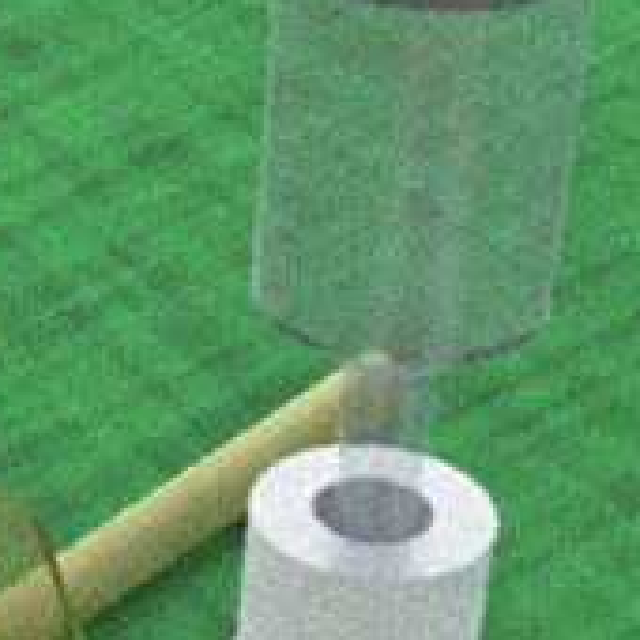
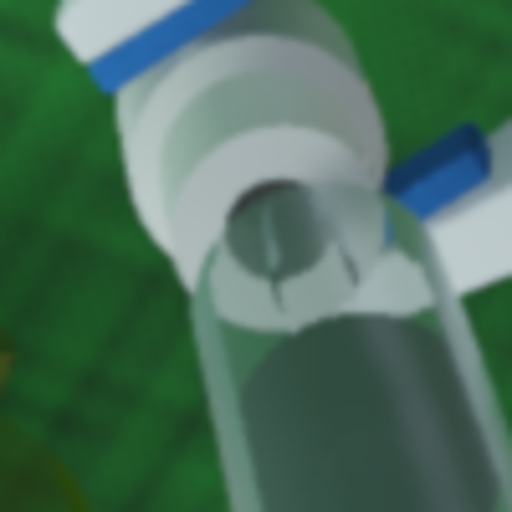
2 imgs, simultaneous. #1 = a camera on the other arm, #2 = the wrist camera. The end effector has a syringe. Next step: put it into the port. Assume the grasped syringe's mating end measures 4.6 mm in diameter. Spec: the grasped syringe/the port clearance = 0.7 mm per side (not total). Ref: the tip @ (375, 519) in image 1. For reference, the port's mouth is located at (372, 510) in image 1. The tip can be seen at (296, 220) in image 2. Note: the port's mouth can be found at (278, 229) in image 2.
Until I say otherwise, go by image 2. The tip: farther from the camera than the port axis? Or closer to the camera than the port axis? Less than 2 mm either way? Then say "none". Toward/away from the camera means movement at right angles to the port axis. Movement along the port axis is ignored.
none
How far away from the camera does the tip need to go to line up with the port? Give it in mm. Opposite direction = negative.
+0.3
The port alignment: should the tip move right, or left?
Left
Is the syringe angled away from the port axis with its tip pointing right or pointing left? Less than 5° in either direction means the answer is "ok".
ok
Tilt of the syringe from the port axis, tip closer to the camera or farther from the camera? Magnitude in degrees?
Closer, 1°
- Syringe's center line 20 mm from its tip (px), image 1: (417, 131)
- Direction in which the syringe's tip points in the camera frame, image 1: [0.01, 0.81, 0.58]
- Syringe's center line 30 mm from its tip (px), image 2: (363, 446)
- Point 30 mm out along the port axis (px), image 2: (342, 446)
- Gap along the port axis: 0.2 mm
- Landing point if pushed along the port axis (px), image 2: (295, 219)
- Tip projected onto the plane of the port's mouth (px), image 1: (374, 522)
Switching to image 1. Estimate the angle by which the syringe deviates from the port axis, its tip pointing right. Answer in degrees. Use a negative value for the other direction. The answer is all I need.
+1
